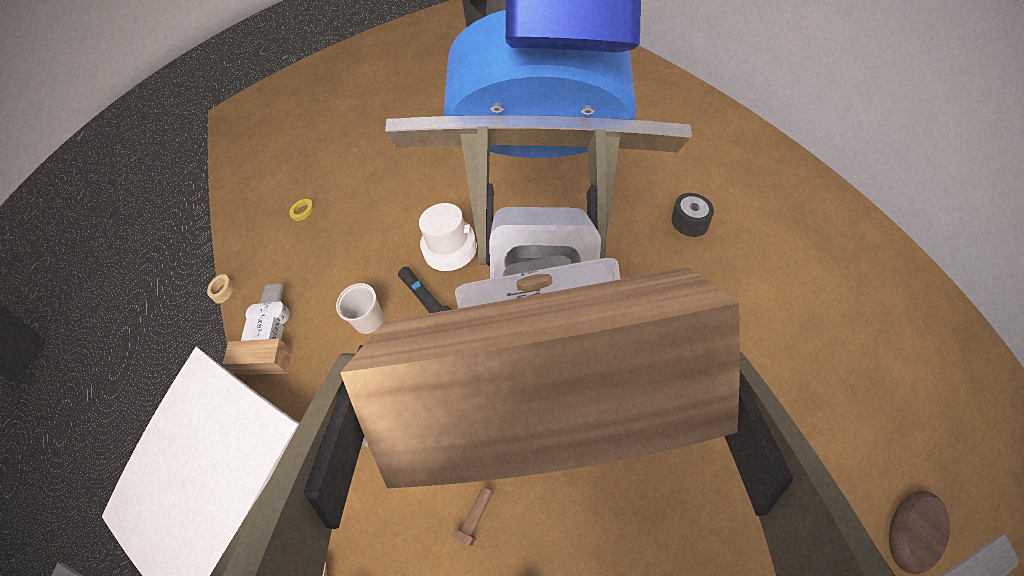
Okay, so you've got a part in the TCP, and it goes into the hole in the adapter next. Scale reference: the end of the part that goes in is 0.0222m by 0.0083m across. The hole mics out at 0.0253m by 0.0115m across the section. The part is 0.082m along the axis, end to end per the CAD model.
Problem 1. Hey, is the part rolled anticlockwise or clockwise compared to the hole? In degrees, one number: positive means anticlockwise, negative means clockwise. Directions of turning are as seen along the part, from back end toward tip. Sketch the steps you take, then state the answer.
Across its tip, its midline runs from [505, 277] to [570, 265]
Matched to the hole, that would run from [504, 271] to [571, 272]
So it's rolled about 12° anticlockwise
Answer: 12
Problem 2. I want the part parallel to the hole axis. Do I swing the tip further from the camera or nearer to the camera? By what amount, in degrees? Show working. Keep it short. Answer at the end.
Tip at [538, 271]
50 mm back along its center line: [542, 329]
If it were straight, that would be at [549, 357]
The difference has a component of 27.8 px nearer to the camera
At about 4.11 px/mm, that's 27.8 / 4.11 = 6.8 mm
Its back end leans asin(6.8 / 50) = 8° that way, so its tip points further from the camera
Answer: nearer, 8°
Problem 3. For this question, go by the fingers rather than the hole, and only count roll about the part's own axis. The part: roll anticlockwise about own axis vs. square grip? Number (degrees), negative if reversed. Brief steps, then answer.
Across its tip, its midline runs from [505, 277] to [570, 265]
Square in the fingers, that would run from [504, 271] to [571, 272]
So it's rolled about 11° anticlockwise
Answer: 11
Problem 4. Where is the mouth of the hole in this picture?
[543, 262]
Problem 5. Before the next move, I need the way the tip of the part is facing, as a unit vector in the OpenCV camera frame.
[0.02, -0.27, 0.96]
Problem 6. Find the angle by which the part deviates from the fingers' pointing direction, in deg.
16°
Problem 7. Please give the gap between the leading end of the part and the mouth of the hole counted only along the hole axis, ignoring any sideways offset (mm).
8.2 mm
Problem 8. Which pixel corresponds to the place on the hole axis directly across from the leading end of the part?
[544, 271]
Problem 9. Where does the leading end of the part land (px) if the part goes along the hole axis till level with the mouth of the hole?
[536, 262]
